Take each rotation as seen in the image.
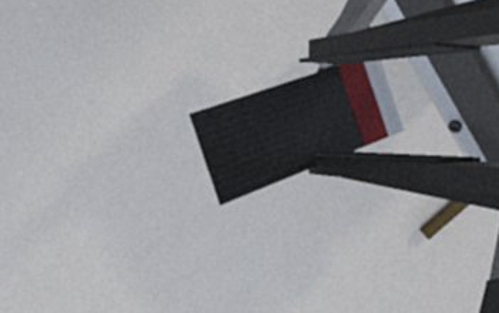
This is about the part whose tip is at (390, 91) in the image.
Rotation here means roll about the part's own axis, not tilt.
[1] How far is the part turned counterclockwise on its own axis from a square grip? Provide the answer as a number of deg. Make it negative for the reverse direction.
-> 9
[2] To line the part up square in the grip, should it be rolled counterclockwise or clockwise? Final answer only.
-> clockwise
